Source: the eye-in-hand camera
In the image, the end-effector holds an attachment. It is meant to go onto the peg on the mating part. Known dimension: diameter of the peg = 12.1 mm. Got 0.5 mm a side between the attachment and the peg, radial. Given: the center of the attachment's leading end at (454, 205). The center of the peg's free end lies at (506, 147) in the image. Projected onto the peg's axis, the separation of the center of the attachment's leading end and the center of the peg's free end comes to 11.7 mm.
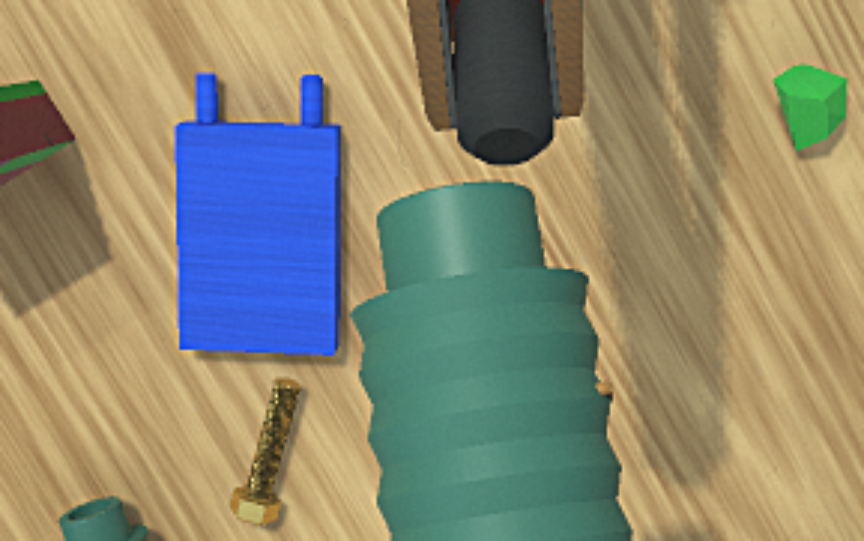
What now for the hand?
Tilt the attachment's back end 7° left and 18° towards the camera, pivoting on its leading end. Move the attachment 6 mm right and 6 mm away from the camera. Then slide it straight on.
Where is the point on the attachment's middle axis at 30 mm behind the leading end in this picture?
(495, 464)
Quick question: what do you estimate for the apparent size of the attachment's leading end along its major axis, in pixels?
159 px
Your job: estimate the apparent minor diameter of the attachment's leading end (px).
42 px
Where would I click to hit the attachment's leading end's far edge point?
(454, 225)
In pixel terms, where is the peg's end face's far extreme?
(506, 166)
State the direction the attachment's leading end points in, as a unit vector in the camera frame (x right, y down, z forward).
[-0.14, -0.97, 0.20]
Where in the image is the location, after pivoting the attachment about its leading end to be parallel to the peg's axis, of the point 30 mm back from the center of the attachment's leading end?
(461, 446)
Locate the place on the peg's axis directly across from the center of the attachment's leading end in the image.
(510, 228)
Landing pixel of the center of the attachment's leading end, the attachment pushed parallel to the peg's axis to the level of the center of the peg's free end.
(452, 123)
